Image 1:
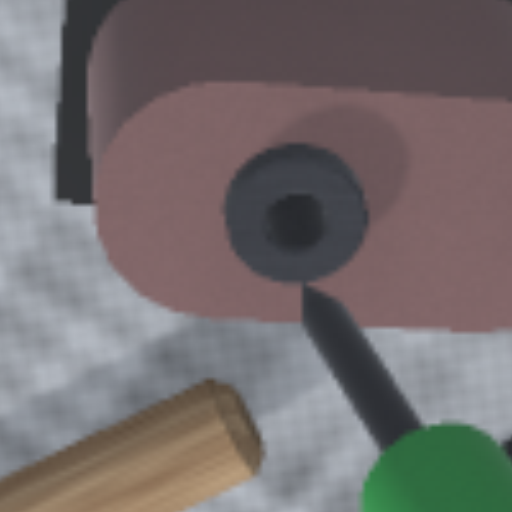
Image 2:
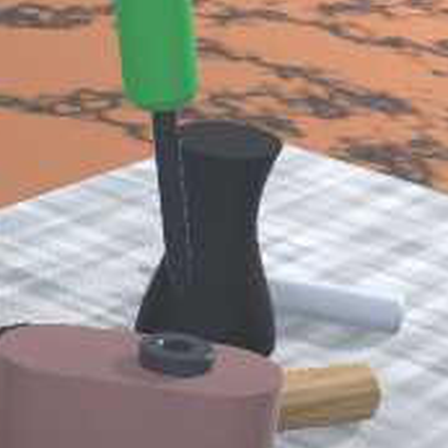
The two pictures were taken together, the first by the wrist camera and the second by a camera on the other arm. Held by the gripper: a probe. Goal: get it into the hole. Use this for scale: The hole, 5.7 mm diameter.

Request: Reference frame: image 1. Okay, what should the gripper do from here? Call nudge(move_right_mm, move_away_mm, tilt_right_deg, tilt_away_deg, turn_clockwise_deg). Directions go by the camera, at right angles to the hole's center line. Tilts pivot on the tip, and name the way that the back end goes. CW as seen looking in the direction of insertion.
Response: nudge(0.5, -2.4, -11, -1, 0)
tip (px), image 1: (304, 286)
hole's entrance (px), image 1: (297, 223)
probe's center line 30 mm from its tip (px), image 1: (412, 454)
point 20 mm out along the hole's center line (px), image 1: (320, 331)
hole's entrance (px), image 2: (177, 345)
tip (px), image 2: (181, 299)
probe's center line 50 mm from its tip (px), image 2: (153, 7)
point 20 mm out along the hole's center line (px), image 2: (189, 232)
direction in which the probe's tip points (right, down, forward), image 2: [0.12, 0.94, 0.31]
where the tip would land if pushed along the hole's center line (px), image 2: (177, 340)
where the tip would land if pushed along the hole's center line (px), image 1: (296, 247)
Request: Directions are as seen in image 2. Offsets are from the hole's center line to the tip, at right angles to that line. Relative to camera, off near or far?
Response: Far
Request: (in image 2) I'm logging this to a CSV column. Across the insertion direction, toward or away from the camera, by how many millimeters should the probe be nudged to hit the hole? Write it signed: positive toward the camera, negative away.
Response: 3
